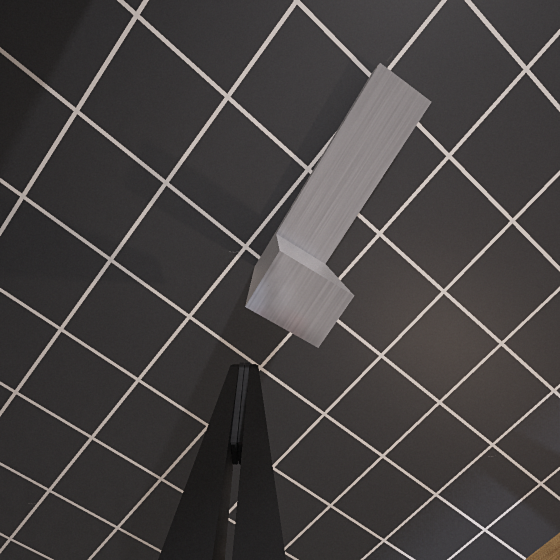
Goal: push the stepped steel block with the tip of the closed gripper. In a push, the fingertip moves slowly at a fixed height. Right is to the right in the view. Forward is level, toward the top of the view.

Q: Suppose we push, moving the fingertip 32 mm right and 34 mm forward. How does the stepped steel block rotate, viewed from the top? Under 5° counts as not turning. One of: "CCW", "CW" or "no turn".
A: CCW

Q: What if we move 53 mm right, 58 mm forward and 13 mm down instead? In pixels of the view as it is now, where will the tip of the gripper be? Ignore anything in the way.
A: [367, 234]

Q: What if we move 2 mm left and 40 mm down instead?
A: [246, 333]

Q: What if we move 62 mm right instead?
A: [388, 370]

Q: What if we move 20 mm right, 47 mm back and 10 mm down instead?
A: [289, 446]
